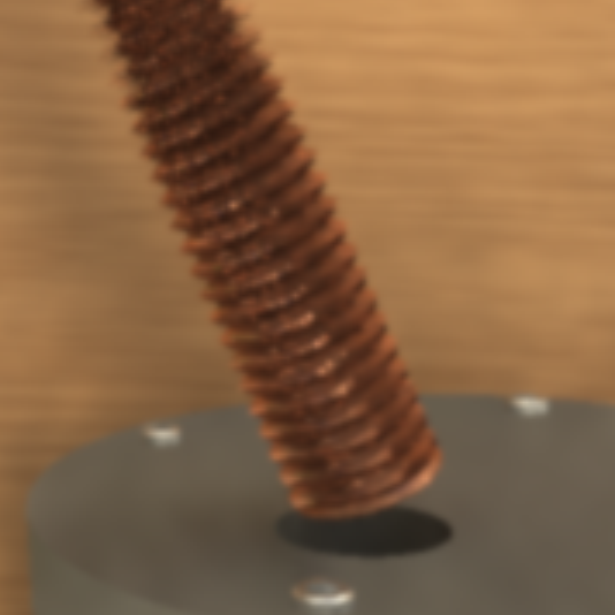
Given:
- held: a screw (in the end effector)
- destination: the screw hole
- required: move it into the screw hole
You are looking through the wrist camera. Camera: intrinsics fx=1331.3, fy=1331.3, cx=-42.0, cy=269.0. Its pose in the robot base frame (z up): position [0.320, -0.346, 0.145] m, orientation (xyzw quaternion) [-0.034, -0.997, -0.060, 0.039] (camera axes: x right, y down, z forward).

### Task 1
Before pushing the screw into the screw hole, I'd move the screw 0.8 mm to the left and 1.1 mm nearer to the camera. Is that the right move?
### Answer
No. That move goes the wrong way. Swing the screw's tail end 19.8° to the right and 7.0° further from the camera, pivoting on its tip. Move the screw 0.8 mm to the left and 1.1 mm further from the camera. Then push it straight in.

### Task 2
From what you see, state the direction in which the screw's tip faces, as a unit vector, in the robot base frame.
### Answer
[-0.36, 0.93, 0.02]

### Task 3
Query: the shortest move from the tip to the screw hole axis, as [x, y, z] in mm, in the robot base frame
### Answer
[0.3, 0.0, -1.3]

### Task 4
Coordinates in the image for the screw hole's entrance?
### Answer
(361,528)

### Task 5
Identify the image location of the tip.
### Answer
(368,483)

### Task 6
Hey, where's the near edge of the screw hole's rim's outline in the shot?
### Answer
(362,557)

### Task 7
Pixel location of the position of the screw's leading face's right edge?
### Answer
(439,461)

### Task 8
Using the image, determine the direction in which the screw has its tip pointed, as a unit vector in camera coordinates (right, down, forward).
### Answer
[0.42, 0.90, 0.13]

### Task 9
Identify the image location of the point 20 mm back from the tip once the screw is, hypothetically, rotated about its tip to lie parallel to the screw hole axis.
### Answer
(362,286)

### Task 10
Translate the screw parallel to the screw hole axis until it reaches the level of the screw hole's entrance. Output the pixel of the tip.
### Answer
(369,531)
